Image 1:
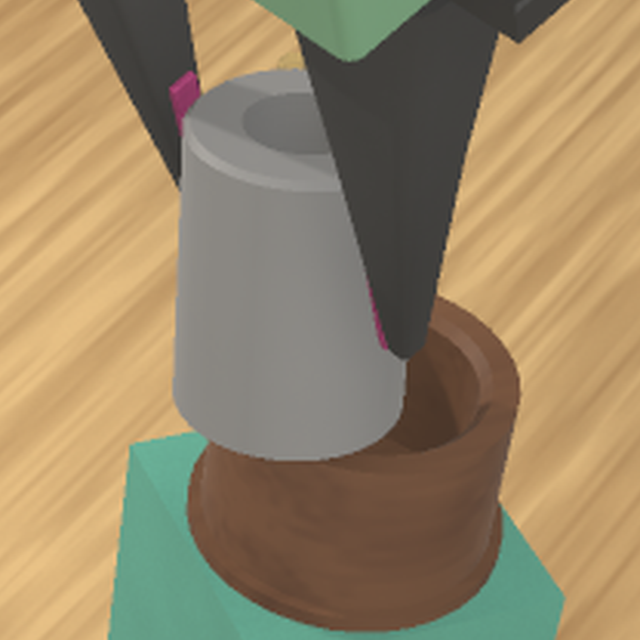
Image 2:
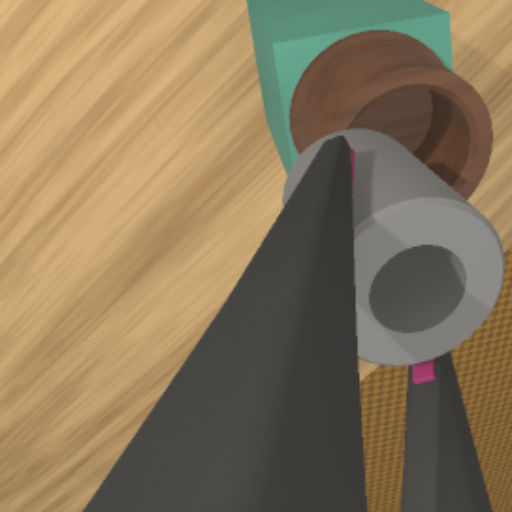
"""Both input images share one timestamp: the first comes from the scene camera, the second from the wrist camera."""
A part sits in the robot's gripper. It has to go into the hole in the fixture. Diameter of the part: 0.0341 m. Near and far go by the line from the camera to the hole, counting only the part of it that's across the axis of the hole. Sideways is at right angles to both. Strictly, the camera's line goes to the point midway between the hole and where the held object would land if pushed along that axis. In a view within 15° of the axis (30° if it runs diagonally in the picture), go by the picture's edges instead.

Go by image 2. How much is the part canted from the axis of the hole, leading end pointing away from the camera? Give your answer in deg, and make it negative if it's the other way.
7
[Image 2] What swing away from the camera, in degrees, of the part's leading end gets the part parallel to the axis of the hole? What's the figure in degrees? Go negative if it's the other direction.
-7
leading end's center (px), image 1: [287, 394]
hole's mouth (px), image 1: [370, 371]
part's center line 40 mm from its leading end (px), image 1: [302, 157]
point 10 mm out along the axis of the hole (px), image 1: [379, 320]
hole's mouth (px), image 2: [411, 155]
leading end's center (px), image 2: [353, 197]
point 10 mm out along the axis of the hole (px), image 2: [426, 173]
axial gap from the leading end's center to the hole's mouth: 3.9 mm
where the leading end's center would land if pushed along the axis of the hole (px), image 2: [349, 189]
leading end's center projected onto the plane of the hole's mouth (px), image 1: [284, 414]
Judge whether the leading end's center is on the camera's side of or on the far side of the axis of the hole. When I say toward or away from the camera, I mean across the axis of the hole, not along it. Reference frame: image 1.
camera's side
